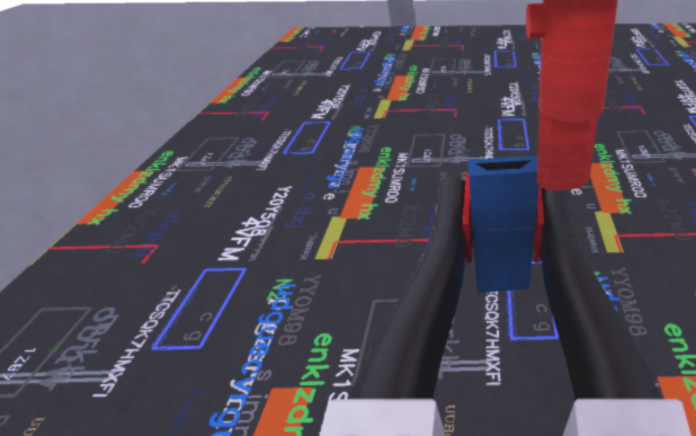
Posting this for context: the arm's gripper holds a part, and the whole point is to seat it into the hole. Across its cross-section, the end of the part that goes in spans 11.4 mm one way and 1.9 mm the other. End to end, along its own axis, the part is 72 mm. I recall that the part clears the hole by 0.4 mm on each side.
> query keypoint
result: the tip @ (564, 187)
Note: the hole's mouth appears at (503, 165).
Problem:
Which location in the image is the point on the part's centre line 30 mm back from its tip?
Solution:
(576, 45)
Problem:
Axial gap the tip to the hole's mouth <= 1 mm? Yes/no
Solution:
yes
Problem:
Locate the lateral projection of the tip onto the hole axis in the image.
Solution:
(503, 162)
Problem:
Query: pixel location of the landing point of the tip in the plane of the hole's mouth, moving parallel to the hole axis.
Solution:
(563, 190)
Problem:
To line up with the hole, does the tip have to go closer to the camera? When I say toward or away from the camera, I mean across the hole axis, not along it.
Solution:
no
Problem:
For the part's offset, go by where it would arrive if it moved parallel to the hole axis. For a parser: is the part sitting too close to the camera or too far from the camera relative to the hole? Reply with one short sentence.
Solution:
It is too close to the camera.
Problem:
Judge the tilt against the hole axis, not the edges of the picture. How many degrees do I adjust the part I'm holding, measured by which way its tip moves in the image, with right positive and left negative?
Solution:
-2.3°
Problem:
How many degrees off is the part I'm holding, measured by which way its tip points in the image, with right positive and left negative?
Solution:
2.3°
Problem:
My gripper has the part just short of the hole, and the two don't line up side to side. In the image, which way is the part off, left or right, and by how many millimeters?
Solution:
Right, 13.5 mm
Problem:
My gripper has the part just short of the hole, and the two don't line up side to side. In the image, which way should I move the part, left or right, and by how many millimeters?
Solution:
Left, 13.5 mm
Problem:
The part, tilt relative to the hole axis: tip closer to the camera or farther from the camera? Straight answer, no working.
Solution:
closer
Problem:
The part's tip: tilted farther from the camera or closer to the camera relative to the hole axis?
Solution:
closer
